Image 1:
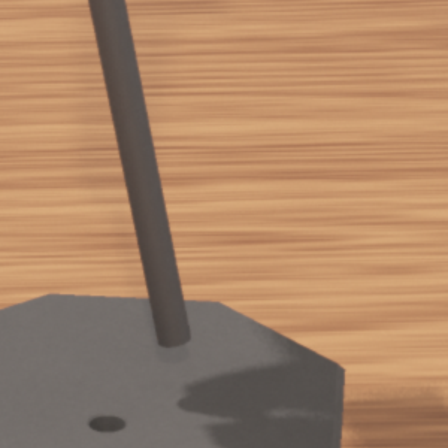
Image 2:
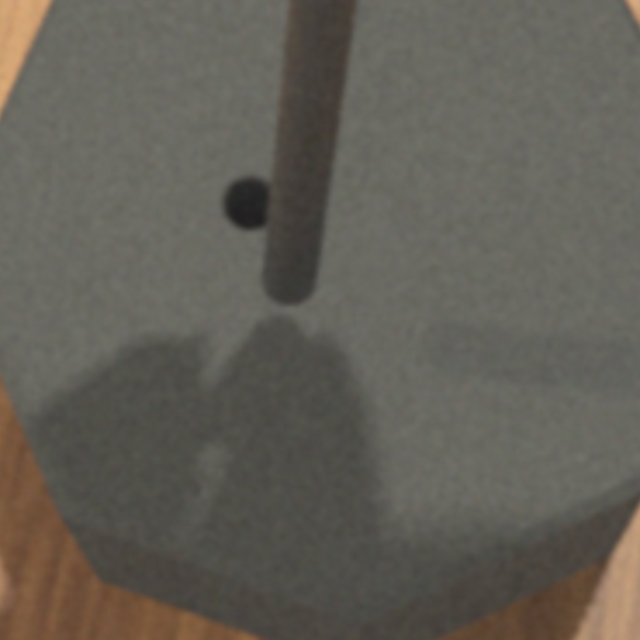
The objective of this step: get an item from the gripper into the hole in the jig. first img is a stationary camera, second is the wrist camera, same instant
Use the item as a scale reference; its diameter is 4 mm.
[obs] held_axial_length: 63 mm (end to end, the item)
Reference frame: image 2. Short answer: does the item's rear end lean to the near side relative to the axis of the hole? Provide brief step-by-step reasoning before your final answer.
Tip at (289, 281)
30 mm back along its center line: (316, 59)
If it were straight, that would be at (274, 134)
The difference has a component of 72.8 px to the far side
At about 15.25 px/mm, that's 72.8 / 15.25 = 4.8 mm
Its rear end leans asin(4.8 / 30) = 9° that way, so its tip points to the near side
Answer: no

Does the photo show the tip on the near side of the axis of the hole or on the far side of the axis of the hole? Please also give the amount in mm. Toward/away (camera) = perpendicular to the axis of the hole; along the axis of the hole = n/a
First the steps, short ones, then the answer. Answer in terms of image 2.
Image 2: tip at (289, 281), hole at (251, 203)
Image 1: tip at (174, 340), hole at (107, 422)
Let g be the gap along the axis, d the offset away from image 2's camera, and s the offset to the right in image 2
s ≈ 2.1 mm
In image 2 it looks -6.0 mm out along the axis: 0.33 g + 0.94 d - 0.02 s = -6.0
In image 1 it looks 9.6 mm out along the axis: 0.88 g - 0.16 d + 0.46 s = 9.6
Solving: g = 8.1 mm, d = -9.2 mm
Answer: near side, 9.2 mm

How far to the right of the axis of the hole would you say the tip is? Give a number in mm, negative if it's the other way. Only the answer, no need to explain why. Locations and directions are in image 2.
2.1

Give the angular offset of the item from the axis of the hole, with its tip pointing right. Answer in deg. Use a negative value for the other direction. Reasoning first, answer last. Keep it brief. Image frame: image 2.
Tip at (289, 281)
30 mm back along its center line: (316, 59)
If it were straight, that would be at (274, 134)
The difference has a component of 51.1 px right
At about 16.53 px/mm, that's 51.1 / 16.53 = 3.1 mm
Its rear end leans asin(3.1 / 30) = 6° that way, so its tip points left
Answer: -6
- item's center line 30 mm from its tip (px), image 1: (126, 97)
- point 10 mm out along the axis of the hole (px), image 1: (106, 346)
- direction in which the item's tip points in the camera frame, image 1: [0.20, 0.89, 0.42]
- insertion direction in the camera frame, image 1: [0.01, 0.88, 0.47]
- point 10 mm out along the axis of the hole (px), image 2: (244, 158)
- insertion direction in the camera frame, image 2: [-0.03, 0.36, 0.93]
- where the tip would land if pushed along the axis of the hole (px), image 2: (292, 313)
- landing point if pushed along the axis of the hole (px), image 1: (174, 401)

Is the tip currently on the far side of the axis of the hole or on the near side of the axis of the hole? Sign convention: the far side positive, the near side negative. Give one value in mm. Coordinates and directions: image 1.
5.2

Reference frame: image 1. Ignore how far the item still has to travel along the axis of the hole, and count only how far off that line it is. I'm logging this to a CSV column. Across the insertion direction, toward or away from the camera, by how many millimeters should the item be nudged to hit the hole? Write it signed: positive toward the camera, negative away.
5.2
